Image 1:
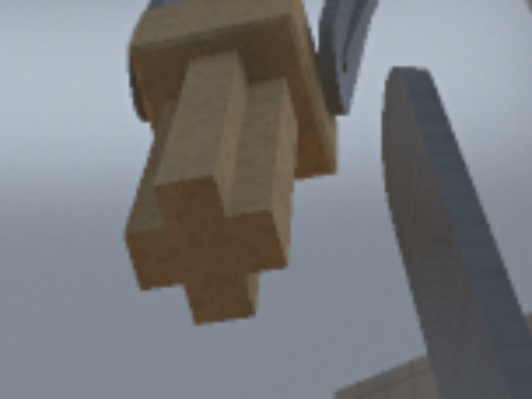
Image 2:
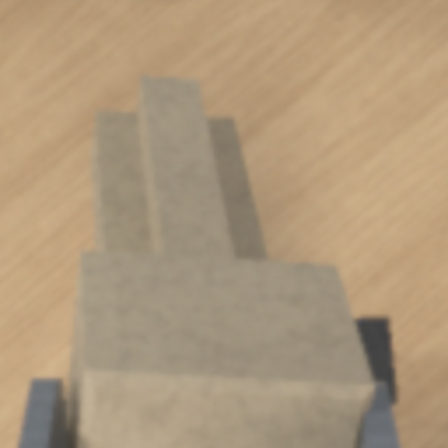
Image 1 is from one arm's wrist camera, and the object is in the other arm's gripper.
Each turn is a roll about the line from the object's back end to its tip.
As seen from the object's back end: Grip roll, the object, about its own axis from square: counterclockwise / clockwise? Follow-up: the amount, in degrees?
Clockwise, 7.3°

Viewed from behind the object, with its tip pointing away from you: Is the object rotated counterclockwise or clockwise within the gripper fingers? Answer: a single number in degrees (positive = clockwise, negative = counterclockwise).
7.3

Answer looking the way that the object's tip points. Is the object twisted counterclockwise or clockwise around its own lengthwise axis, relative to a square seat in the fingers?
Clockwise
